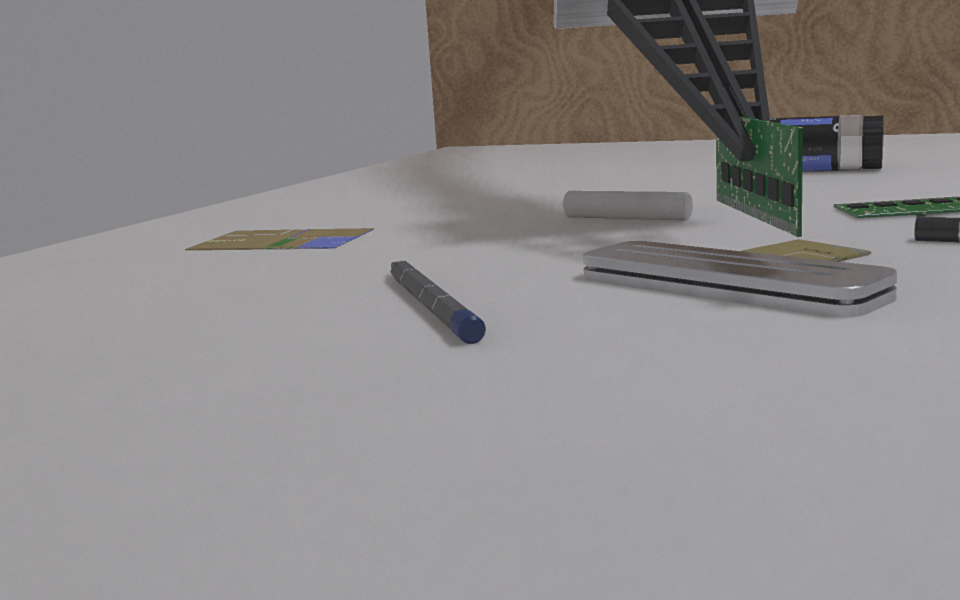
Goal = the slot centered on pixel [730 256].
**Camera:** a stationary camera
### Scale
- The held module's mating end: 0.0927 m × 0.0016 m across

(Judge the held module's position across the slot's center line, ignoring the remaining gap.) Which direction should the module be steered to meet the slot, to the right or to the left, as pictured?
It should be steered to the left.
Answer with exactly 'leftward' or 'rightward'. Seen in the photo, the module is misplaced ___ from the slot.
rightward
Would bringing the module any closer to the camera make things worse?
No
